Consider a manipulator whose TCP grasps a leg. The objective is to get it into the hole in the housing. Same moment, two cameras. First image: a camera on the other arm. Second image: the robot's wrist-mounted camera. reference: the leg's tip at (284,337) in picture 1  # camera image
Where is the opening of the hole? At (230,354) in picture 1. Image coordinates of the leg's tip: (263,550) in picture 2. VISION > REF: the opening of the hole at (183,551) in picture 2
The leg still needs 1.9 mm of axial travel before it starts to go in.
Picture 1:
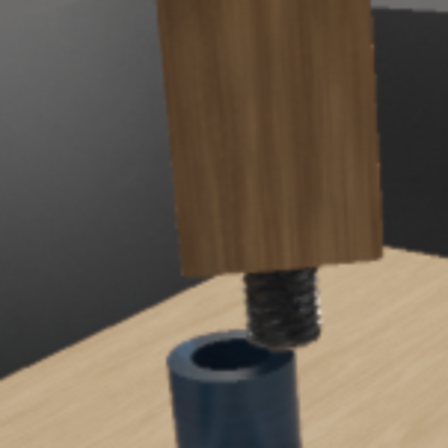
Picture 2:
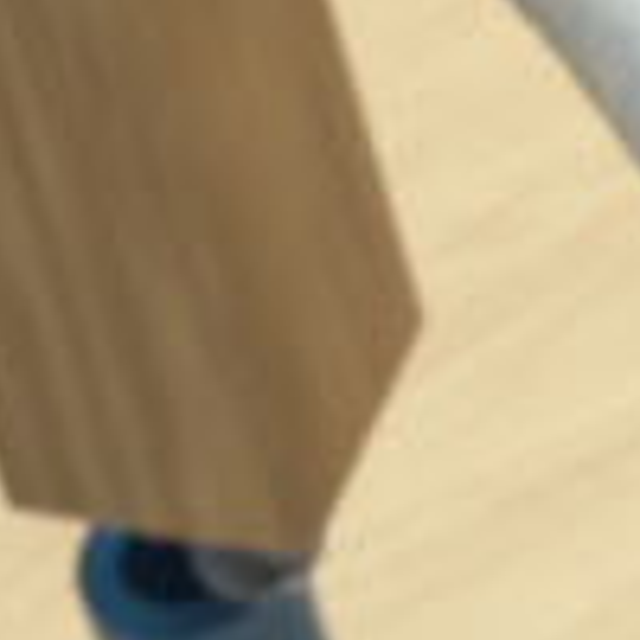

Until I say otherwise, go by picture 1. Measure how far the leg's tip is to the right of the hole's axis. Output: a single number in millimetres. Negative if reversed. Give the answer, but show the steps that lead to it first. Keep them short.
Leading end at (284,337), hole at (230,354)
Gap along the axis ≈ 1.9 mm
Pushed straight in, it lands at (285,350)
Its miss has a component of 54.7 px to the right
Scale that way ≈ 7.71 px/mm
Offset = 54.7 / 7.71 = 7.1 mm
Final answer: 7.1
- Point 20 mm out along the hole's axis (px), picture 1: (217,205)
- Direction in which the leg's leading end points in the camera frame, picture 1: [0.07, 0.89, 0.45]
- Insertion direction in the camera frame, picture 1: [0.07, 0.89, 0.45]
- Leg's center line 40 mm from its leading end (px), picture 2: (121,102)
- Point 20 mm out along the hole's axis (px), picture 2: (114,340)
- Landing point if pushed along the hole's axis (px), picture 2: (269,569)
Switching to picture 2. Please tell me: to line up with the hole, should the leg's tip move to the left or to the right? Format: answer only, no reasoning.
Left
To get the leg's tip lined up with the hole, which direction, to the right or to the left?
Left
